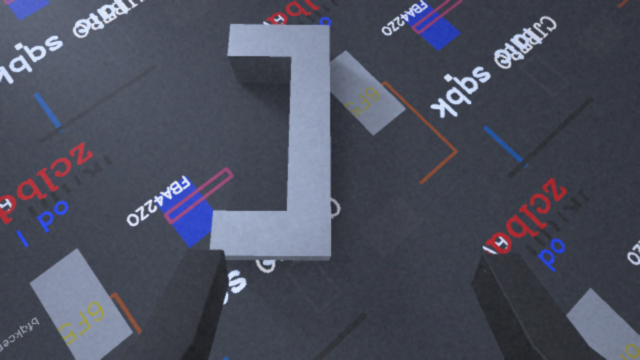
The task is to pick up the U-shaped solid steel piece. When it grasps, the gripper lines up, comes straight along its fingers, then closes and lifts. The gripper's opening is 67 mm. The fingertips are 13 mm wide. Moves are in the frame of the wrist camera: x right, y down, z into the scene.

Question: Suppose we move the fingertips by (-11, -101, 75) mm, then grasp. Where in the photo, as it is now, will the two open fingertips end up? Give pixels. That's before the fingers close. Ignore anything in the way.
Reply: (245, 17) and (384, 20)

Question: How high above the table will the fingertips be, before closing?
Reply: 75 mm

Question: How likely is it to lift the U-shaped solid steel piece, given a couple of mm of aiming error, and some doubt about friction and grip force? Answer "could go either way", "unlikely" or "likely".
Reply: unlikely
